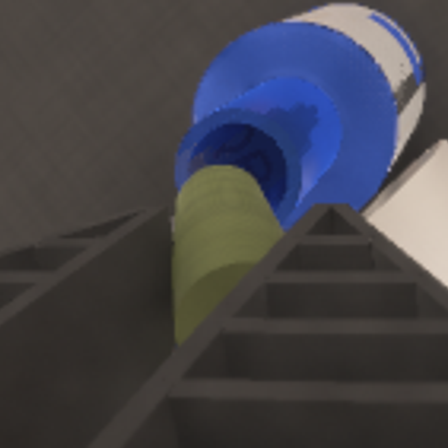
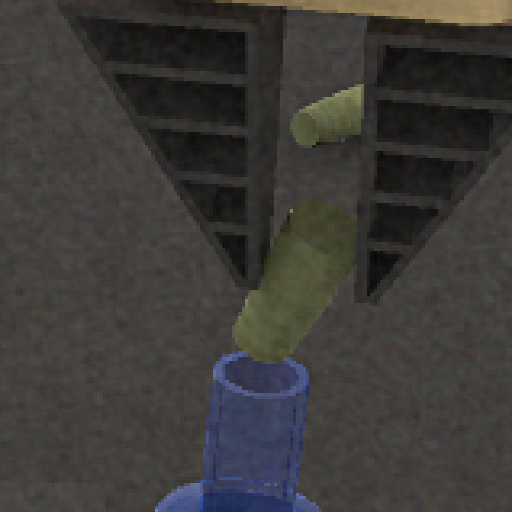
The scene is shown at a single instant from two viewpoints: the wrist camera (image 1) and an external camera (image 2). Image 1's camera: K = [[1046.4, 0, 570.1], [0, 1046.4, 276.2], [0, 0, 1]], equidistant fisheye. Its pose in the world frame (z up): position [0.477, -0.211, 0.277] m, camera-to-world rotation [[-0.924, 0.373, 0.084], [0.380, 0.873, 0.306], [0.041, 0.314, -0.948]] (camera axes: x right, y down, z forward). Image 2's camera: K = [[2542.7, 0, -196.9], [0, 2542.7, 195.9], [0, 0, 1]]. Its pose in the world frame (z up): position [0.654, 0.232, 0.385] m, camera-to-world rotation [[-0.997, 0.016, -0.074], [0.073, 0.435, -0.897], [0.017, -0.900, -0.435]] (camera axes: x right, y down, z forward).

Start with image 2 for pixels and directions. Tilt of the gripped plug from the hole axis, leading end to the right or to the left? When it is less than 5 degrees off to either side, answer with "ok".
left
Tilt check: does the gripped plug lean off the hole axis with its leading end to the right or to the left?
left
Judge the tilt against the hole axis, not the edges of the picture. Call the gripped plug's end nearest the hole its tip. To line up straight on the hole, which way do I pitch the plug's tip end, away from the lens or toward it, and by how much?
Toward the lens, 14°
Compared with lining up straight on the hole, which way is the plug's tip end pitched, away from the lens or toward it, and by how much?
Away from the lens, 14°
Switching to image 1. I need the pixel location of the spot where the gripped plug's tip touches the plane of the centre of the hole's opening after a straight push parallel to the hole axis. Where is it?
(236, 190)
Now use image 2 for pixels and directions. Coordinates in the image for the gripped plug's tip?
(261, 340)
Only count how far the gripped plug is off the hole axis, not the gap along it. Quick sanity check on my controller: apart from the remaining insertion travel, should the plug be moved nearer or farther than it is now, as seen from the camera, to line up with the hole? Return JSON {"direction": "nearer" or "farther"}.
{"direction": "farther"}
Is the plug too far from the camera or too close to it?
Too close to the camera, by 2.3 mm.
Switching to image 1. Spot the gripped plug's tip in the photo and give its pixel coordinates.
(219, 206)
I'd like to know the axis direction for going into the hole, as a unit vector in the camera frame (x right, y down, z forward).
[-0.04, -0.31, 0.95]
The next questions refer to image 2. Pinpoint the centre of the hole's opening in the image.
(261, 374)
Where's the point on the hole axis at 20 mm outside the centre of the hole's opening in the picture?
(271, 284)
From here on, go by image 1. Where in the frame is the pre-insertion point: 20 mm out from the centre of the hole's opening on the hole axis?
(195, 210)
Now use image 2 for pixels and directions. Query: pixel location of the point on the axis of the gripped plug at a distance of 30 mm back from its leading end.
(324, 234)
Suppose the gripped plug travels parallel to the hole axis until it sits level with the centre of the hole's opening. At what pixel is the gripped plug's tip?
(257, 379)
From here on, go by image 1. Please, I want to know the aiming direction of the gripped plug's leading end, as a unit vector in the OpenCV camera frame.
[-0.37, -0.47, 0.80]
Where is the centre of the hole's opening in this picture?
(237, 174)
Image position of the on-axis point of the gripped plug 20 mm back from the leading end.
(234, 275)
